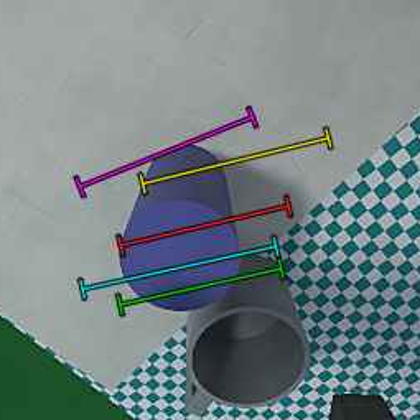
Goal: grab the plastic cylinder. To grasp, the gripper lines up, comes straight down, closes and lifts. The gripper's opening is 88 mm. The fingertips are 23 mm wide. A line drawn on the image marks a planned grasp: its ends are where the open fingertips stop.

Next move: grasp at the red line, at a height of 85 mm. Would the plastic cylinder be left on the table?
No
